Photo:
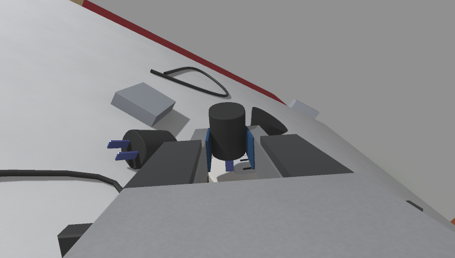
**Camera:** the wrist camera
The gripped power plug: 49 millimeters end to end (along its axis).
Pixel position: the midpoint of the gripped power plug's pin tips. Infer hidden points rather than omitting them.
(229, 166)
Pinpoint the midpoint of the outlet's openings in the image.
(245, 164)
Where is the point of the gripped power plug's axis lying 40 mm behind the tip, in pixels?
(227, 121)
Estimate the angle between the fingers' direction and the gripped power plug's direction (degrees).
74°
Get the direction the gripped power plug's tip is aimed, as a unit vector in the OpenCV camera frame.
[0.04, 0.89, 0.46]
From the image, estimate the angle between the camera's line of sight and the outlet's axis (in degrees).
54°
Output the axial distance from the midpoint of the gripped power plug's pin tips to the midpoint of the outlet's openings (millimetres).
7.8 mm
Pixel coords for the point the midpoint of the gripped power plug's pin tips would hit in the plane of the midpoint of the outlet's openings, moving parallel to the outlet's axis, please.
(229, 174)
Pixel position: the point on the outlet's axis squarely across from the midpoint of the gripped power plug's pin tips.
(245, 156)
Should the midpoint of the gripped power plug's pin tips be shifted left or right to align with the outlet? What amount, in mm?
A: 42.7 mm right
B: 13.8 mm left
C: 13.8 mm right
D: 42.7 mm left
C
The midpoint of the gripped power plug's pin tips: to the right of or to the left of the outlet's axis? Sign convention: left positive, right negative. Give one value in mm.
13.8
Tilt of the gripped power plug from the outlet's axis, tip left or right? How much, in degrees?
left, 1°
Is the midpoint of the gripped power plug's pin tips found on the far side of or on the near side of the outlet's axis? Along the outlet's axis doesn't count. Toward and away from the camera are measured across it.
near side
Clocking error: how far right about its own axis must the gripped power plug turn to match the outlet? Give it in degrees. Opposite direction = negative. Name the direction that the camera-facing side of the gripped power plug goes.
6
